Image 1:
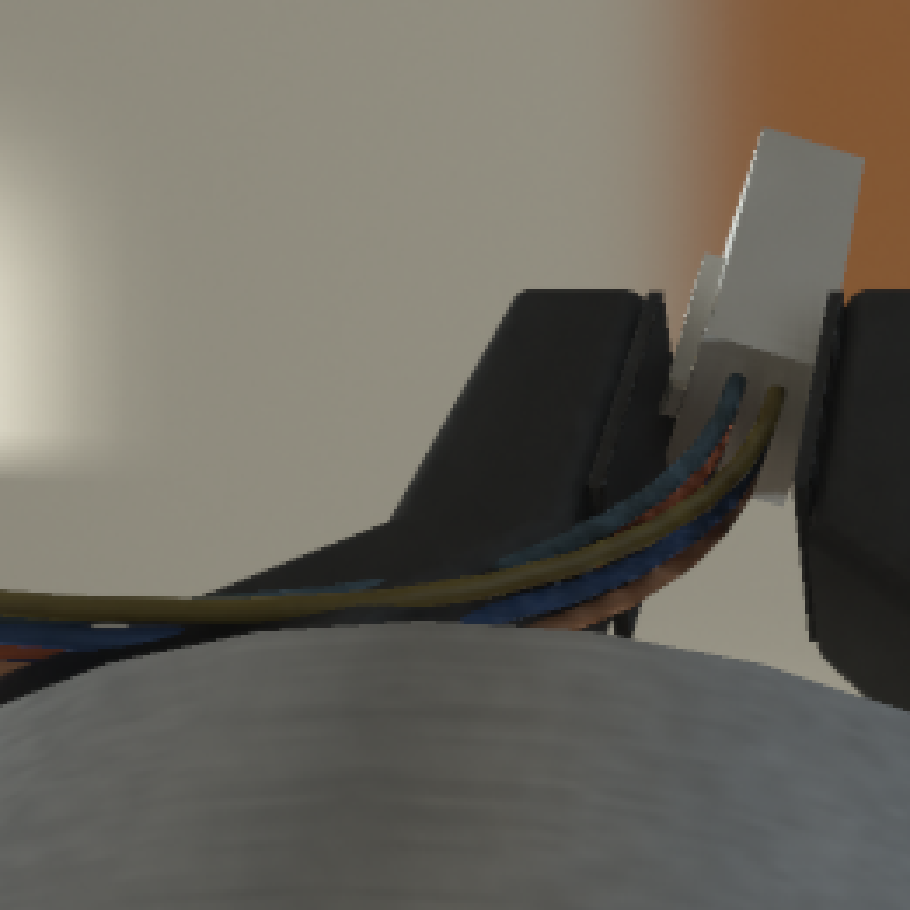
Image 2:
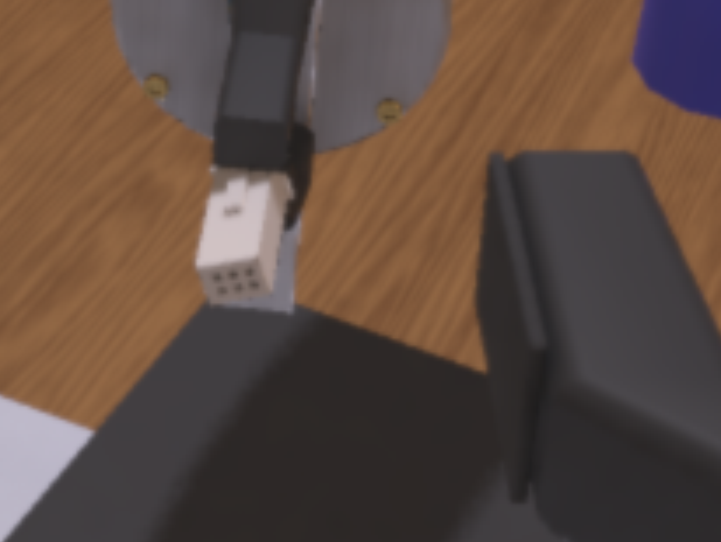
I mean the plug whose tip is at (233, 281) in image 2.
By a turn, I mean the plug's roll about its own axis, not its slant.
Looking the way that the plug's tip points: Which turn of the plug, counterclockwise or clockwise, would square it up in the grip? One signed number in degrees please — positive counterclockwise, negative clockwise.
+20

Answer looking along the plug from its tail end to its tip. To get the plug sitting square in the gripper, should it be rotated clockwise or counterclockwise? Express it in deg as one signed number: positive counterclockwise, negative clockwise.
+20

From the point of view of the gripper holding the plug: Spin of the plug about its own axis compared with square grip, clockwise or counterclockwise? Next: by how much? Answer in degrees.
clockwise, 20 degrees

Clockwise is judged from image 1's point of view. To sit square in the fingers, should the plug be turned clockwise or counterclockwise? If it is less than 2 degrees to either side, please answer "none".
counterclockwise
